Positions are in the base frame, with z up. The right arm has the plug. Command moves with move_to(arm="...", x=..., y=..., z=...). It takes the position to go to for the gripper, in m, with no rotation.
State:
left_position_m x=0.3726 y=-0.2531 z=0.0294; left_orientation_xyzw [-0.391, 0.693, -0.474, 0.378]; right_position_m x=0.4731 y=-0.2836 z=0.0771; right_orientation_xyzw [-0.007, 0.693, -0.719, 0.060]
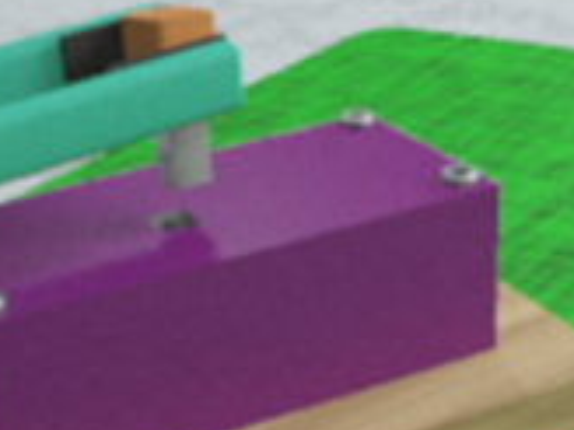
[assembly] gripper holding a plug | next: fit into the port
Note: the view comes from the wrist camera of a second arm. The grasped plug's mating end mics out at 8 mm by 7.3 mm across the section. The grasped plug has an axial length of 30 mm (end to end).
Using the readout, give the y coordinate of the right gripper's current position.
-0.2836 m
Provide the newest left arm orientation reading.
[-0.391, 0.693, -0.474, 0.378]
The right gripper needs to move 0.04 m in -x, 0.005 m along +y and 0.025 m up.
move_to(arm="right", x=0.4331, y=-0.2786, z=0.1021)
